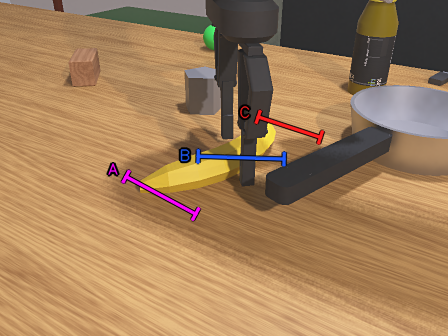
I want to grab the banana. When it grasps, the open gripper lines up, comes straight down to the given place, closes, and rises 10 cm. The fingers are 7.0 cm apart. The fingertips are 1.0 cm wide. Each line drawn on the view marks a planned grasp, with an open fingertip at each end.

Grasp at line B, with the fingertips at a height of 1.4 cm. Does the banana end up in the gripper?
No
